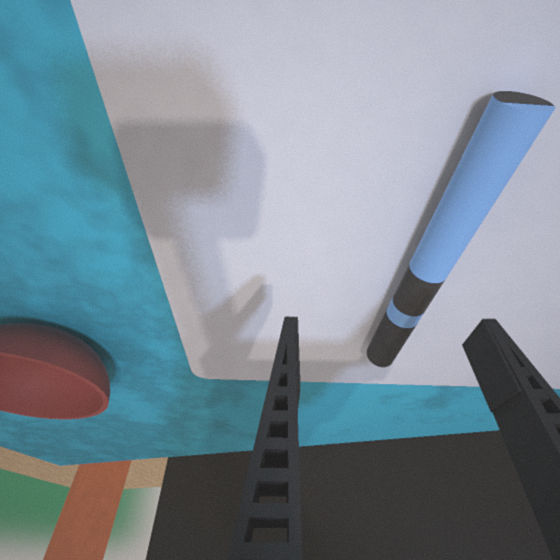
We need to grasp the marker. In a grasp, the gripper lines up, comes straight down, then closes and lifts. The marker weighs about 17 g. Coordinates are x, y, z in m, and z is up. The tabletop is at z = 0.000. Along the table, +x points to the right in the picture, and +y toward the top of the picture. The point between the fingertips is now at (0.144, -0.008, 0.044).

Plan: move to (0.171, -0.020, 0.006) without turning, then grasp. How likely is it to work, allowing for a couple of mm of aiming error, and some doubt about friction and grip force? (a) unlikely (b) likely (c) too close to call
b

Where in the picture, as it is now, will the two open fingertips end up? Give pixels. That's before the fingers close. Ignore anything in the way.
(351, 275) and (484, 277)
